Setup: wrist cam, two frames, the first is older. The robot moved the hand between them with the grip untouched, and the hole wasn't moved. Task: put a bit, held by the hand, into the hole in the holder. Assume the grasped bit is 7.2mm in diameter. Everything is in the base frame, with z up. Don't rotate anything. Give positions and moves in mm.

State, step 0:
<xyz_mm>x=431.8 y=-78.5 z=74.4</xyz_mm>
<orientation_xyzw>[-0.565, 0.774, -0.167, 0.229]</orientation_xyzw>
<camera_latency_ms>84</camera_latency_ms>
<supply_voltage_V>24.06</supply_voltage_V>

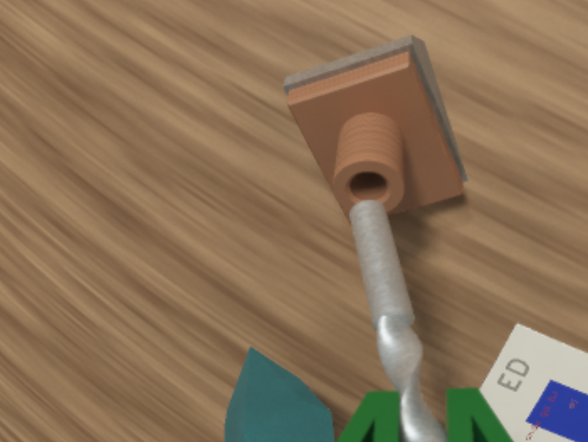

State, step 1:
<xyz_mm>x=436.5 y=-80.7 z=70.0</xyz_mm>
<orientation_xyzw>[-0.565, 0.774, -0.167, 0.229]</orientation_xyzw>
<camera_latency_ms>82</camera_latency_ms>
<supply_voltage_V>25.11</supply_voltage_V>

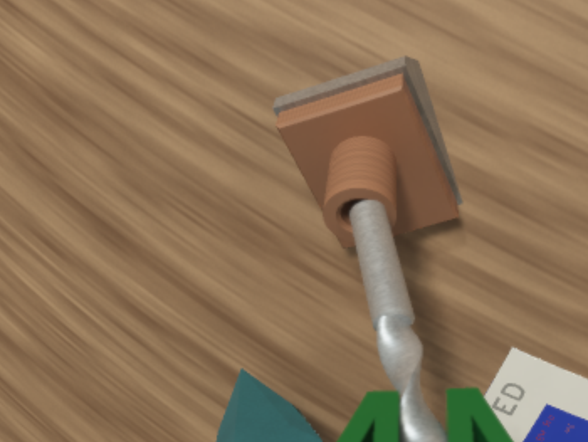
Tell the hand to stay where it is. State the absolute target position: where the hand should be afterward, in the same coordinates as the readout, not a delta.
x=436.5 y=-80.7 z=70.0

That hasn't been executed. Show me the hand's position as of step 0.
x=431.8 y=-78.5 z=74.4

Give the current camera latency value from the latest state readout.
82 ms

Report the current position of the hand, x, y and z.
x=436.5 y=-80.7 z=70.0
